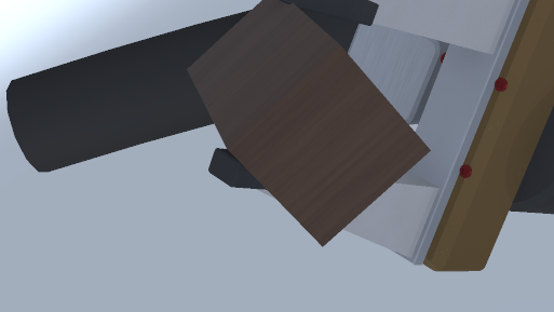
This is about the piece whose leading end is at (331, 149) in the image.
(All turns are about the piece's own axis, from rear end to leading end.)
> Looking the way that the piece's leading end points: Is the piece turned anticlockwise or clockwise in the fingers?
anticlockwise
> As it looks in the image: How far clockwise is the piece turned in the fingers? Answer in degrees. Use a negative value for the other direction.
29.4
